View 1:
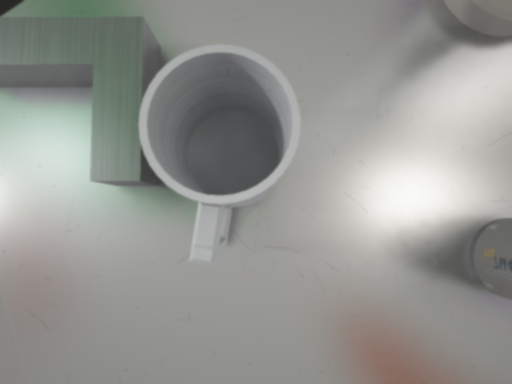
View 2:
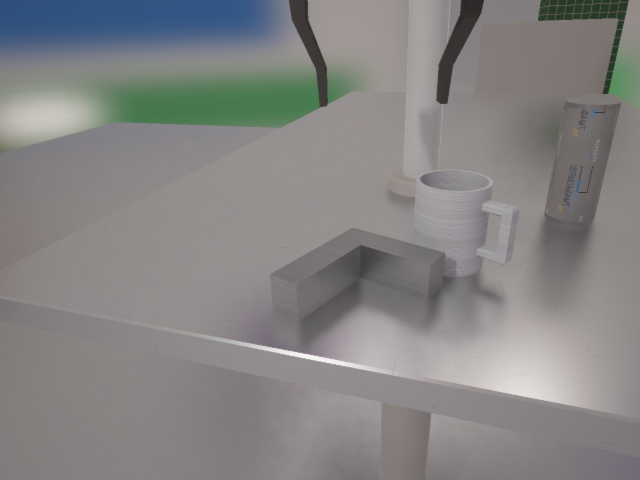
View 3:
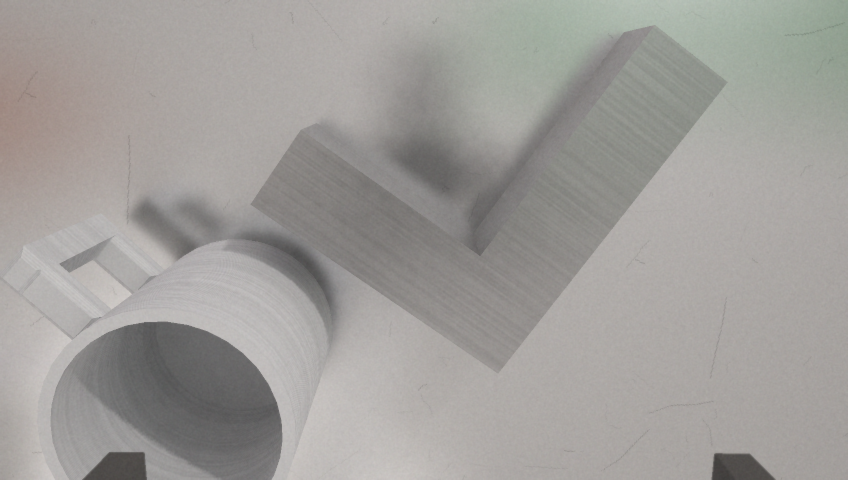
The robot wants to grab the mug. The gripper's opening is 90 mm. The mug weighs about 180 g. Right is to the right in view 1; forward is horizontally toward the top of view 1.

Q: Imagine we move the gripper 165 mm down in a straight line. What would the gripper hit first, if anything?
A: The mug
